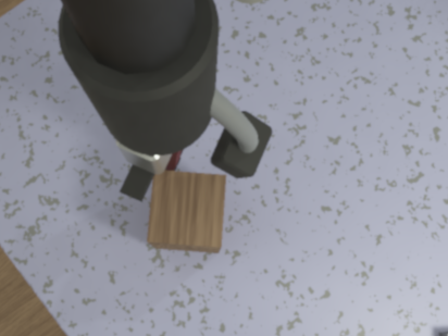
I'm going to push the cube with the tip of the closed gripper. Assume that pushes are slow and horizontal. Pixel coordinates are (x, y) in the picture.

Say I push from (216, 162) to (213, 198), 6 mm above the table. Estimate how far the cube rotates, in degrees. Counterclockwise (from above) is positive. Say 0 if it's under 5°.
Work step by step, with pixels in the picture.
In the picture, it goes mostly down.
The center of mass is at (188, 214). Projected to the push's height, it's at (189, 219).
The push's line passes right of the center of mass.
Pushing down, right of the center of mass, turns it clockwise.
Answer: -22
